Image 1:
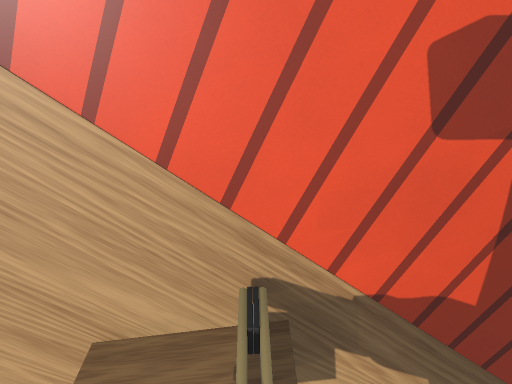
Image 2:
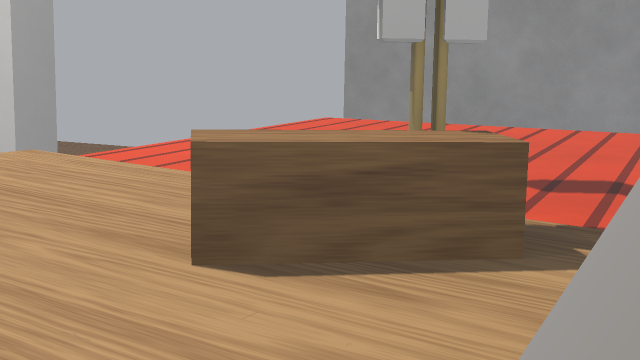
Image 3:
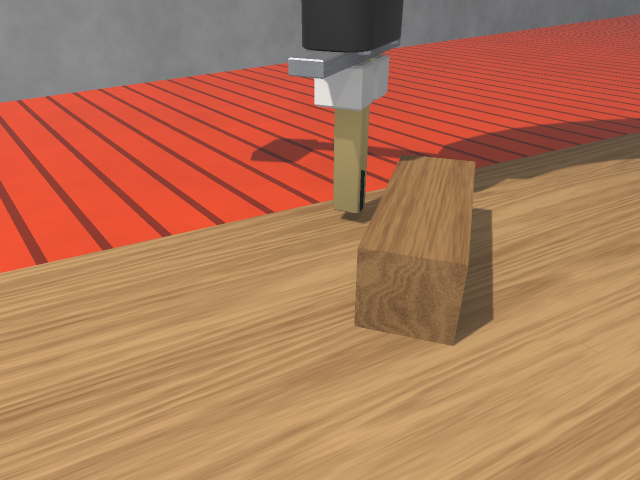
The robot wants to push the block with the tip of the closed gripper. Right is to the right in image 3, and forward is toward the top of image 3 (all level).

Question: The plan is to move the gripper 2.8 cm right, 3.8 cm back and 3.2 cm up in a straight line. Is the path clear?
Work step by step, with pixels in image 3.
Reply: Path of the gripper's tip: (349, 208) to (431, 176)
Height above the table: 0.6 cm to 3.8 cm
After 2.2 cm, a finger hits the block at (394, 169).
Answer: No
